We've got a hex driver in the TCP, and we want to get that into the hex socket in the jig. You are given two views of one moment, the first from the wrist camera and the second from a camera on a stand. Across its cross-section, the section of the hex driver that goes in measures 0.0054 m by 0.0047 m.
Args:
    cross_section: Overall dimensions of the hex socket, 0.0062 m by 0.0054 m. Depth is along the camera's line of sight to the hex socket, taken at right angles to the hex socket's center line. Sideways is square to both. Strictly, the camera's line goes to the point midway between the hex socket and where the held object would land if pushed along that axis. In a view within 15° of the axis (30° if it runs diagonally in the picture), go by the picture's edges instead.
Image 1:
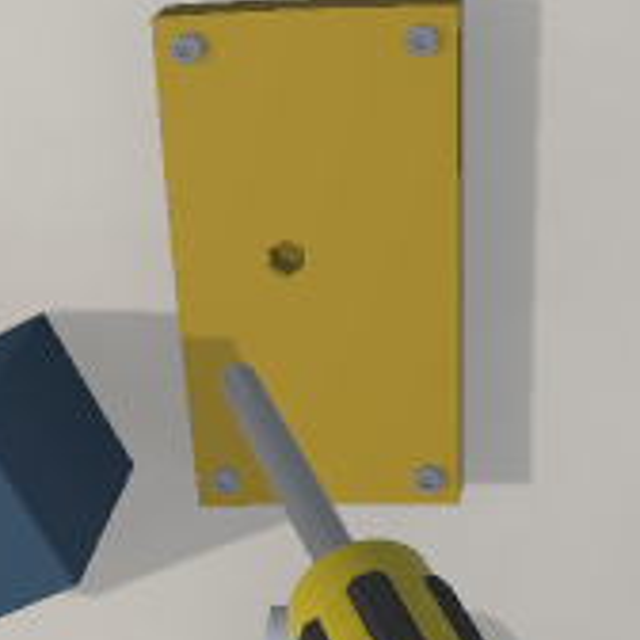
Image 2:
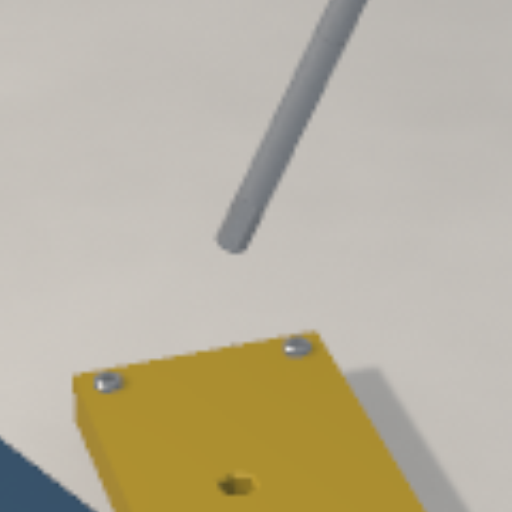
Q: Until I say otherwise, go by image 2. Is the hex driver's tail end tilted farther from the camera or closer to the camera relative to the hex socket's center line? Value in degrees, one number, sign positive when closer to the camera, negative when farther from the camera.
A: -0.7
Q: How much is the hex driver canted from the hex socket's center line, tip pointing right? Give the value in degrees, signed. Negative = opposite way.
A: -24.6
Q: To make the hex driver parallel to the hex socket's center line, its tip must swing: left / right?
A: right
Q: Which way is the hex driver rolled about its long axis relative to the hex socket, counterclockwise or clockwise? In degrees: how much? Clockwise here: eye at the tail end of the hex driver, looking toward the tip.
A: Unclear from this view: probably between 20.0° clockwise and 11.0° counterclockwise. A closer look or another angle would help.
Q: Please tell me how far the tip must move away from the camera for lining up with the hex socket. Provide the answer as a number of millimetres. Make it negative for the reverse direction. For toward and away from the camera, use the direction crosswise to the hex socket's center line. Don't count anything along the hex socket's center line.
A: 0.2
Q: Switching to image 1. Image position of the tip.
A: (236, 377)
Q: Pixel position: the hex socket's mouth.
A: (288, 259)
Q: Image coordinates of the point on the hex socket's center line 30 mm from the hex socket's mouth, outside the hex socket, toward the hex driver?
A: (257, 327)
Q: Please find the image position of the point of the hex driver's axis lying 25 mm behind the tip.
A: (284, 465)
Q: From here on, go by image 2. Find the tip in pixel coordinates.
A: (229, 246)
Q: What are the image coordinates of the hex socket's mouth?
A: (238, 483)
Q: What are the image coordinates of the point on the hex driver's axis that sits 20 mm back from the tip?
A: (277, 146)
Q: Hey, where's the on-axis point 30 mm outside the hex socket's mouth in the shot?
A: (232, 338)
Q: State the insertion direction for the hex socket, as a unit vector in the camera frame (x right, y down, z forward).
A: [0.00, 0.87, 0.49]
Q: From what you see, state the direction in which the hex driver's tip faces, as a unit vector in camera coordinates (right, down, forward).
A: [-0.41, 0.81, 0.41]
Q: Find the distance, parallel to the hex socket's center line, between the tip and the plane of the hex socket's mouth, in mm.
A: 48.0 mm
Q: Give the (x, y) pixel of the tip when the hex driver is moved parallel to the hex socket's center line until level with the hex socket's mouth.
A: (238, 484)
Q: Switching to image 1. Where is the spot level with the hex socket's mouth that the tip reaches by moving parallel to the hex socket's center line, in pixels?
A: (288, 260)
